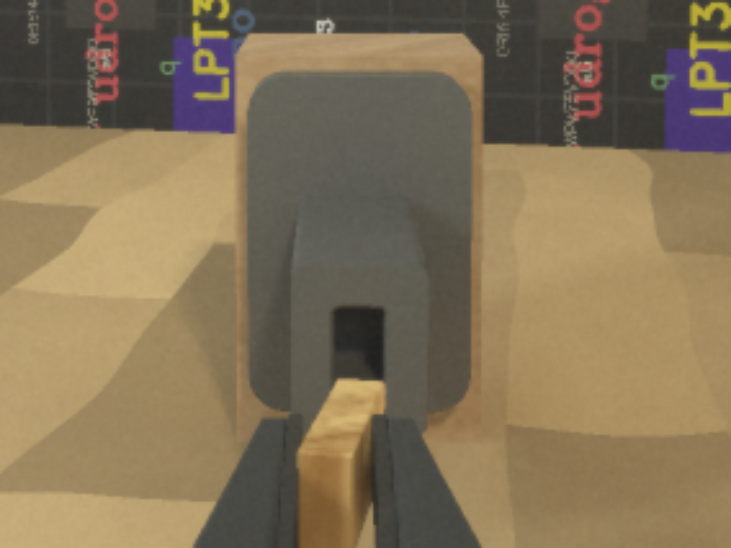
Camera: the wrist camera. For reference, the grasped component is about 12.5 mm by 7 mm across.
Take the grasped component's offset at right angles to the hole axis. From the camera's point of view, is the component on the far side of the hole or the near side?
The far side
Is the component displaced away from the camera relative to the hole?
Yes
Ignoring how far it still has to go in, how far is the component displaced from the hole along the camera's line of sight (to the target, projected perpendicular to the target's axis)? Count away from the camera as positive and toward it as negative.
+5 mm
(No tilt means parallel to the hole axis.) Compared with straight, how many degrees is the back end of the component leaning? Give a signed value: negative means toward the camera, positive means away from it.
-8°
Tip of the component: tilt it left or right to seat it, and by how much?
Left by 9°
